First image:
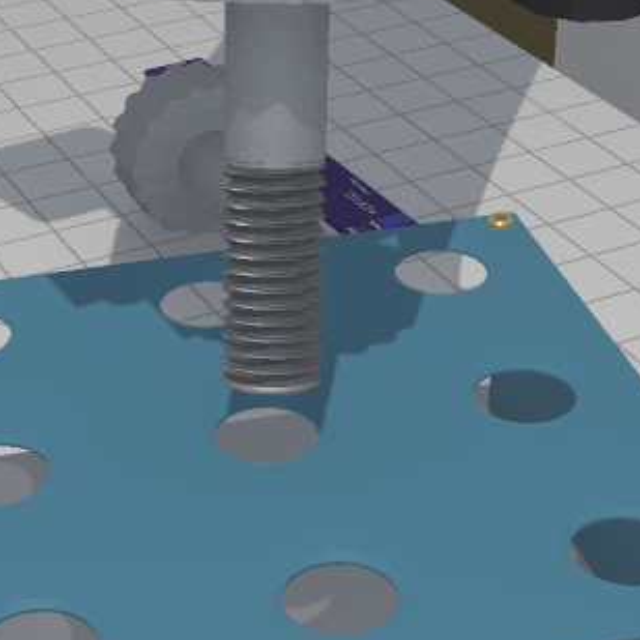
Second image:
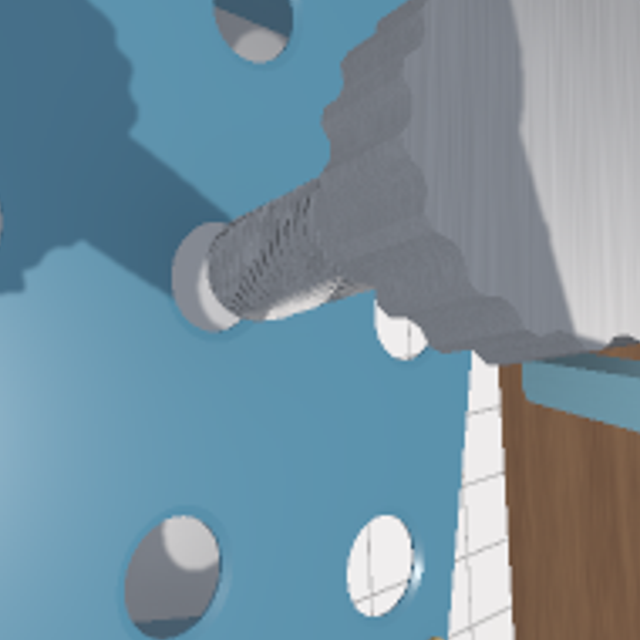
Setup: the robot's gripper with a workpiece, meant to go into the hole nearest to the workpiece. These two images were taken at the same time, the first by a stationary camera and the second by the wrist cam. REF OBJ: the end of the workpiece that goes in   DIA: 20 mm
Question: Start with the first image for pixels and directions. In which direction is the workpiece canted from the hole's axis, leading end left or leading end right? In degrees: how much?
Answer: left, 1°

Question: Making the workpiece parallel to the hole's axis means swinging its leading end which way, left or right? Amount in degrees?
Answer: right, 1°

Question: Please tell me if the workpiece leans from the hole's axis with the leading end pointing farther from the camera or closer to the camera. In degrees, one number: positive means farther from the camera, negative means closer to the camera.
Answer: -18

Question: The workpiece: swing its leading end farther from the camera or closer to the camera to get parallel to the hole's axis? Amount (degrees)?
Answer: farther, 18°
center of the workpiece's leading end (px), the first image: (271, 383)
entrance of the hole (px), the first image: (266, 430)
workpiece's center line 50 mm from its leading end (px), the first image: (275, 126)
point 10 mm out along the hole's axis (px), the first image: (265, 387)
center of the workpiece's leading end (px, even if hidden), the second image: (255, 268)
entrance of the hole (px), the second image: (219, 276)
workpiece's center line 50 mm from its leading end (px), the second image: (392, 213)
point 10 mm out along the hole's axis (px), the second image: (253, 275)
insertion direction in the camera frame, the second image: [-0.75, 0.09, 0.65]
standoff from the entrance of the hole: 10.5 mm
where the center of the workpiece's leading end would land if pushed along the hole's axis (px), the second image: (219, 270)
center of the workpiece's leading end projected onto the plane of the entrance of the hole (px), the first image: (271, 428)
